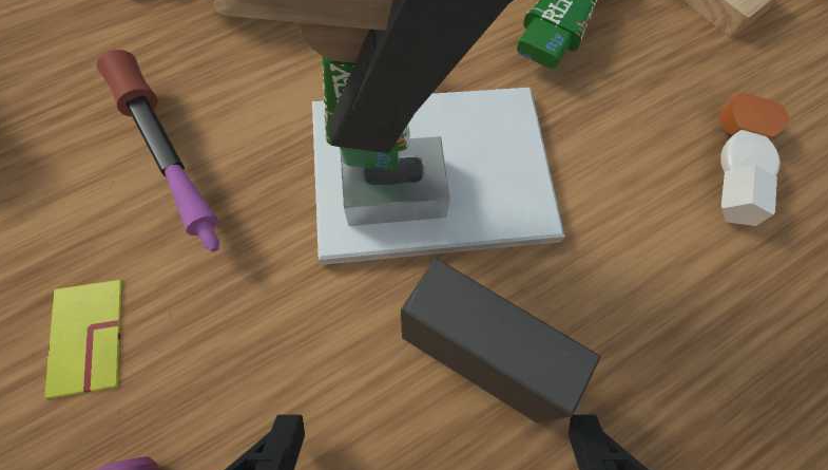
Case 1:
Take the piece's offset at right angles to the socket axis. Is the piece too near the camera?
No
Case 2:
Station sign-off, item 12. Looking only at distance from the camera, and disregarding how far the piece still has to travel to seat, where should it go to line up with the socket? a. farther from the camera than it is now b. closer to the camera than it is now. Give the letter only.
b
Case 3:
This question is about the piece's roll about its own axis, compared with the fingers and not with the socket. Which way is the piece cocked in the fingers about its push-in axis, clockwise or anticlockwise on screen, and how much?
clockwise, 11°
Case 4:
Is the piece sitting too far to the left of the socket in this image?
Yes
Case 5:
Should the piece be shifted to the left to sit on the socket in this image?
No
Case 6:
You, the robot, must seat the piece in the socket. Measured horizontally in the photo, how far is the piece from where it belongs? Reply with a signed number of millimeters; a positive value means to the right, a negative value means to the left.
-6 mm
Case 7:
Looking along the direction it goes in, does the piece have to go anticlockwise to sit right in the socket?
Yes
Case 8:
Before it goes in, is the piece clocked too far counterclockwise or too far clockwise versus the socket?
clockwise
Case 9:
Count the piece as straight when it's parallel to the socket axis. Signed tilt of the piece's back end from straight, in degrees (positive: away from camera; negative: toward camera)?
-2°
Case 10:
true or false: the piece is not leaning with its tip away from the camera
false
